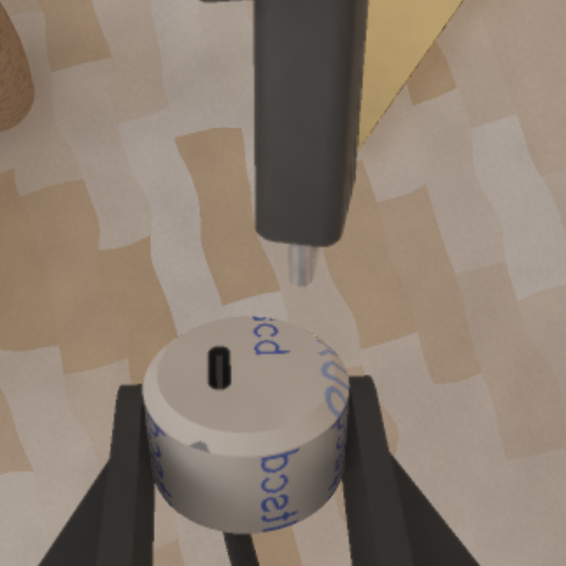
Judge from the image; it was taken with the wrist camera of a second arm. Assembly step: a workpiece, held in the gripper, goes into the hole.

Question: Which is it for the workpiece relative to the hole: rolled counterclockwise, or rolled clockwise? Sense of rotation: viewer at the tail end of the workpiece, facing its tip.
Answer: clockwise

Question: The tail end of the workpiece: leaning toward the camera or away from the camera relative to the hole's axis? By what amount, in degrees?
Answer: toward, 3°

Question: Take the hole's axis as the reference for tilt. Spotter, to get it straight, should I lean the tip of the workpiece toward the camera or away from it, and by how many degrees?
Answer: Toward the camera, 3°

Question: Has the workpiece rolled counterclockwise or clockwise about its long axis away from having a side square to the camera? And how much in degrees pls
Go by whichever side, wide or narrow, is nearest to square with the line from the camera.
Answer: clockwise, 8°

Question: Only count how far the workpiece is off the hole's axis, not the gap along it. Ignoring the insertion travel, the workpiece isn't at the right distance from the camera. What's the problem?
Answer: It's too close to the camera.

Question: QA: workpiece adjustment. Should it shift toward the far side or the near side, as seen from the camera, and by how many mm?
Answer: Far side, 12 mm
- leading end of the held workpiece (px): (304, 263)
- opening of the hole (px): (219, 367)
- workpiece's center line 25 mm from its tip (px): (313, 30)
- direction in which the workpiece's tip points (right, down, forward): [0.00, 0.77, 0.64]
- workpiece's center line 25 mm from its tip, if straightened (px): (310, 24)
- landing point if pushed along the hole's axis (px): (301, 430)
